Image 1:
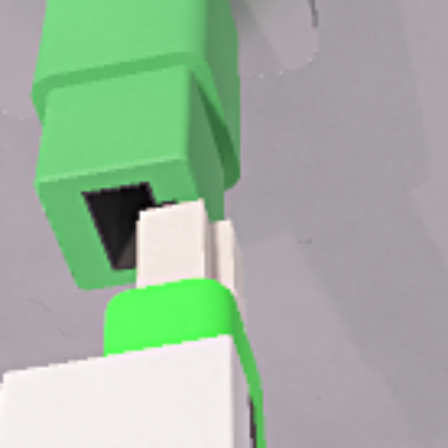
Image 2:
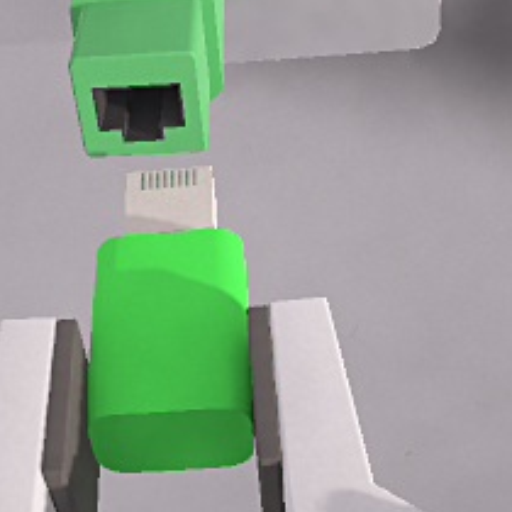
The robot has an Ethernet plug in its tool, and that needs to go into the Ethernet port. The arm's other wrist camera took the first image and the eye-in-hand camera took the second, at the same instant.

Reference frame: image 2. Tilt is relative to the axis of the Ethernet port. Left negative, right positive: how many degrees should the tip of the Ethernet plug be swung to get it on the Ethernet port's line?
3°
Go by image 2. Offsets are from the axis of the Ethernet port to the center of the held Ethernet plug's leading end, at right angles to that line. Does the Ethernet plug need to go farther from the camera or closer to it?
Closer to the camera, by 6.5 mm.
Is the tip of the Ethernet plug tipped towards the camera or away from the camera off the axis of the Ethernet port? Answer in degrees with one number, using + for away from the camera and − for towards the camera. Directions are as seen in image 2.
-2
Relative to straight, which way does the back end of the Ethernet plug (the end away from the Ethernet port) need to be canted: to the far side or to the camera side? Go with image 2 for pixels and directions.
Camera side
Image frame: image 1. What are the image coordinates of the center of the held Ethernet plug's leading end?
[184, 245]
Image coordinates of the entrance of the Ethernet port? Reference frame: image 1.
[130, 227]
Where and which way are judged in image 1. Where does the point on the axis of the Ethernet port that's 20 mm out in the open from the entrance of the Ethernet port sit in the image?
[120, 363]
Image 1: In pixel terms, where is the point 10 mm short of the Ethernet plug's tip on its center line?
[185, 312]
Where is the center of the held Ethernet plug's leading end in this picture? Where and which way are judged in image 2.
[171, 186]
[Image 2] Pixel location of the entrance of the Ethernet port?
[138, 107]
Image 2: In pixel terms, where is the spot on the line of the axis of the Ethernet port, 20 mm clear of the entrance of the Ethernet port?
[126, 197]
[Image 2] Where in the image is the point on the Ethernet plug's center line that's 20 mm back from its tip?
[171, 291]
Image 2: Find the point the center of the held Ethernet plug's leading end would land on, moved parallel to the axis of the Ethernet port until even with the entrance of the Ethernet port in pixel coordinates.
[174, 147]
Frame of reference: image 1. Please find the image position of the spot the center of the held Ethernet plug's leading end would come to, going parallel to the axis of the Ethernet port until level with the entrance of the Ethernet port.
[186, 188]
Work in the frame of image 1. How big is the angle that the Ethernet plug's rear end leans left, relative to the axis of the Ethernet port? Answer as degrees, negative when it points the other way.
-2
